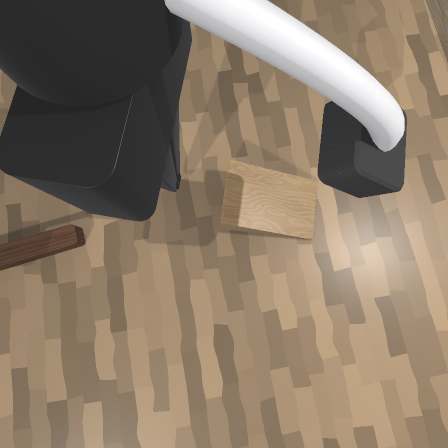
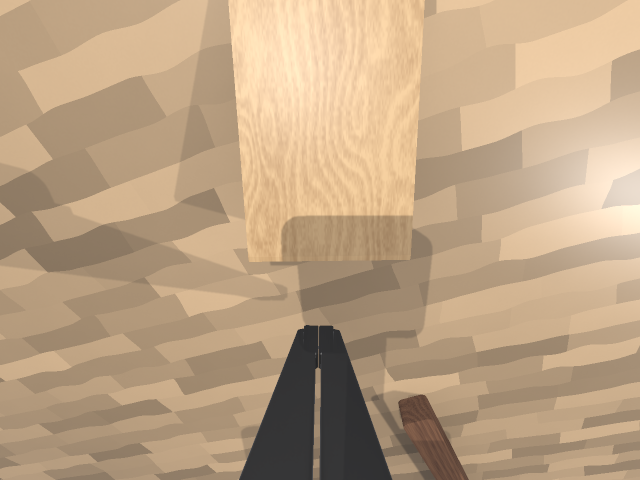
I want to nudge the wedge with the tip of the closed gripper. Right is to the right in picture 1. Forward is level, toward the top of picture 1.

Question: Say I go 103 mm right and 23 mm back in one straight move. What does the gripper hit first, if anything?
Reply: The wedge
